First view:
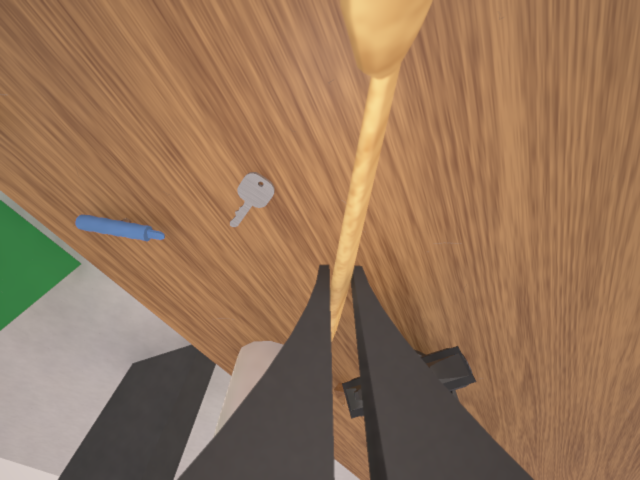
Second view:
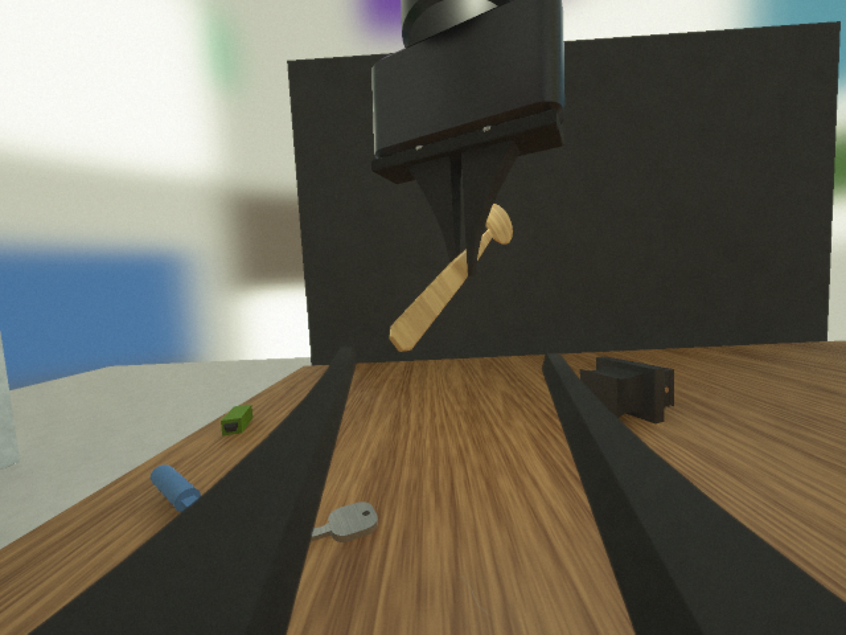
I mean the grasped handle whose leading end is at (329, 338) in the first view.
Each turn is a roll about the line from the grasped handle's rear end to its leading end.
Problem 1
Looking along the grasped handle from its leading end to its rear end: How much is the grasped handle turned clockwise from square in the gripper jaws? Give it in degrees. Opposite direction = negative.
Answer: -24
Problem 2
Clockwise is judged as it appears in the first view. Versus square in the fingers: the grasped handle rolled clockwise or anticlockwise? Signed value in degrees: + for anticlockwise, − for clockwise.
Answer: -24
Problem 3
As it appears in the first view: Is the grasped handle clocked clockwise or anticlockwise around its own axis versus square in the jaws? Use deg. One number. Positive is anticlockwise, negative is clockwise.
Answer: -24
